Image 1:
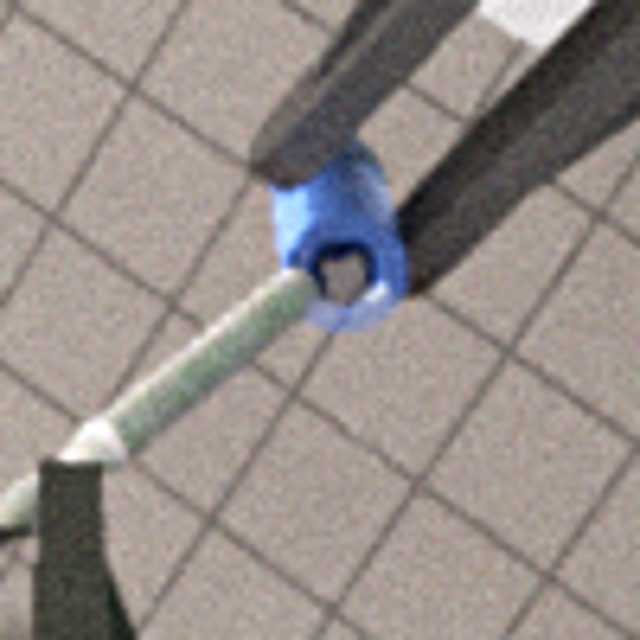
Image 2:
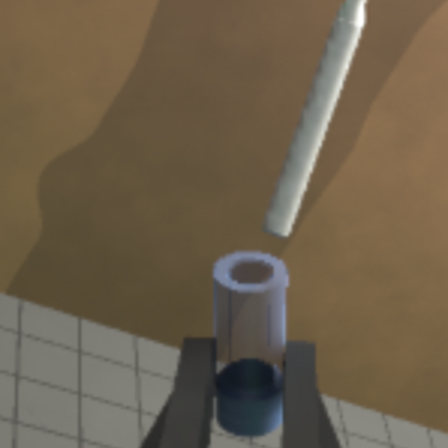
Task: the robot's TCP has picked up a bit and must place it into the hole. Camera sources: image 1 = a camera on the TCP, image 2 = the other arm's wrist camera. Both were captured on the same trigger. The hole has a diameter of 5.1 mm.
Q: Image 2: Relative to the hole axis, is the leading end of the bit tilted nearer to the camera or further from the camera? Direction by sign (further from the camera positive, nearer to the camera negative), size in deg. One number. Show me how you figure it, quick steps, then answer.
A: If it were straight, the bit would be seen about 59° from end-on
It's seen about 85° from end-on
Its rear end leans 85 - 59 = 26° further from the camera, so its leading end points nearer to the camera
Answer: -26
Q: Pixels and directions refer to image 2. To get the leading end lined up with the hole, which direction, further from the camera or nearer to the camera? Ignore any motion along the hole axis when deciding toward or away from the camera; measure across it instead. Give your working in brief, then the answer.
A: Image 2: leading end at (273, 233), hole at (250, 271)
Image 1: leading end at (300, 289), hole at (345, 274)
Let g be the gap along the axis, d the offset away from image 2's camera, and s the offset to the right in image 2
s ≈ 2.8 mm
In image 2 it looks 4.5 mm out along the axis: 0.84 g + 0.55 d - 0.01 s = 4.5
In image 1 it looks -3.2 mm across the axis (right is positive): -0.76 d - 0.65 s = -3.2
Solving: g = 4.2 mm, d = 1.8 mm
Answer: Nearer
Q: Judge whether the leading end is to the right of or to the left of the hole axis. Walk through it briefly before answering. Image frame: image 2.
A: Leading end at (273, 233), hole at (250, 271)
Gap along the axis ≈ 4.2 mm
Pushed straight in, it lands at (273, 263)
Its miss has a component of 22.9 px to the right
Scale that way ≈ 8.24 px/mm
Offset = 22.9 / 8.24 = 2.8 mm
Answer: Right
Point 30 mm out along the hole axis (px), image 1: (372, 424)
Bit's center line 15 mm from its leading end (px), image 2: (315, 115)
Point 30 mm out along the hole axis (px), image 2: (251, 37)
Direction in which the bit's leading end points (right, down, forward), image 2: [-0.34, 0.92, 0.17]
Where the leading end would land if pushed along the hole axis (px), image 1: (298, 270)
